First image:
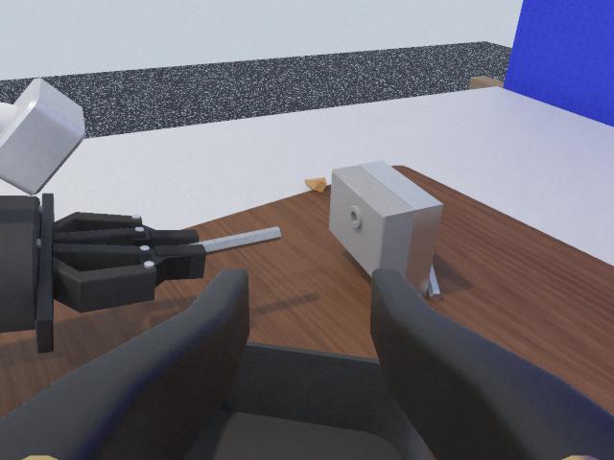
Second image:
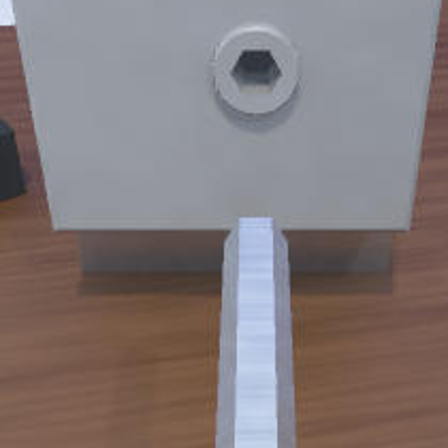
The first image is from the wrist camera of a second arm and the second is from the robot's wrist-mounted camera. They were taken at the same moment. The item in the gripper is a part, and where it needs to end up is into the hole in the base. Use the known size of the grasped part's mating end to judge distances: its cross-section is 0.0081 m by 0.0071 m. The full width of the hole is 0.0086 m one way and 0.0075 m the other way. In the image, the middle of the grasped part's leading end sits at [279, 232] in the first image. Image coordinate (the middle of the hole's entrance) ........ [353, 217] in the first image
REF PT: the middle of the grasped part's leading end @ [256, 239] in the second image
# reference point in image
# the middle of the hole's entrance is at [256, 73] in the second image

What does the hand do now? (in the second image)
It's lined up and straight, so guide it straight in.
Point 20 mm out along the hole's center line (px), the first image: [325, 223]
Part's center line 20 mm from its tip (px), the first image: [247, 239]
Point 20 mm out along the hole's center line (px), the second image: [256, 129]
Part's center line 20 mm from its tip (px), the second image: [256, 336]
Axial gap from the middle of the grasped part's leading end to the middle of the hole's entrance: 50 mm
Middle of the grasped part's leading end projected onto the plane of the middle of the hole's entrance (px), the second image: [255, 74]
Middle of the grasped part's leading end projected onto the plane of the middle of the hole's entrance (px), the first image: [353, 217]
